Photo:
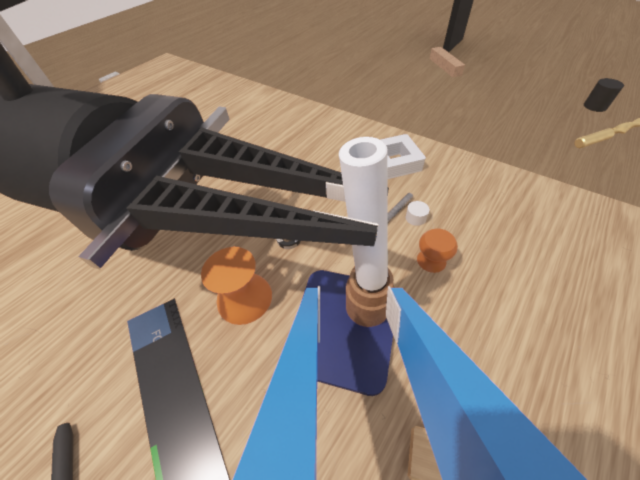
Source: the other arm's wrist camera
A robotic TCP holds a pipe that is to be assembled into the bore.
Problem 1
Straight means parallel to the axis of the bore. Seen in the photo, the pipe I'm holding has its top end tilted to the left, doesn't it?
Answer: Yes
